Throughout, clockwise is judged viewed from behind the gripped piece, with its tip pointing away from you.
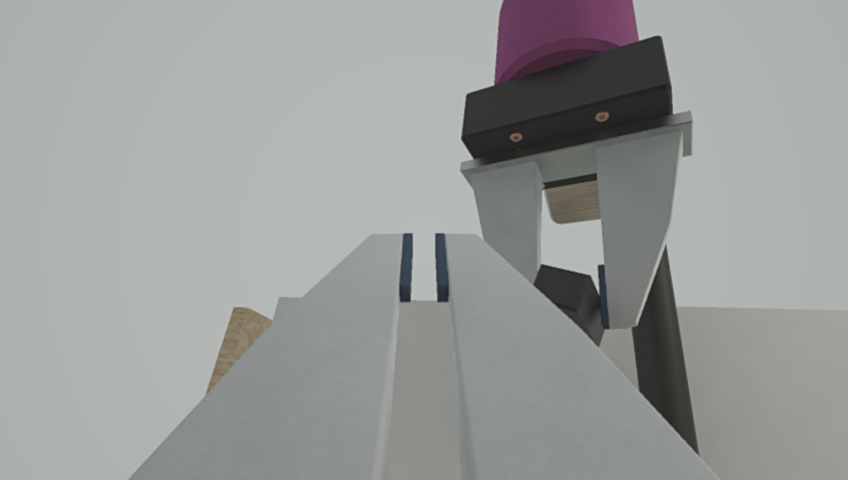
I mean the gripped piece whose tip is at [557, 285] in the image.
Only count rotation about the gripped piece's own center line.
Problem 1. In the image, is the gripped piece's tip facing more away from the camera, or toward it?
toward

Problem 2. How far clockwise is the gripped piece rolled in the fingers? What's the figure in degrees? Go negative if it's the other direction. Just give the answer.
-20
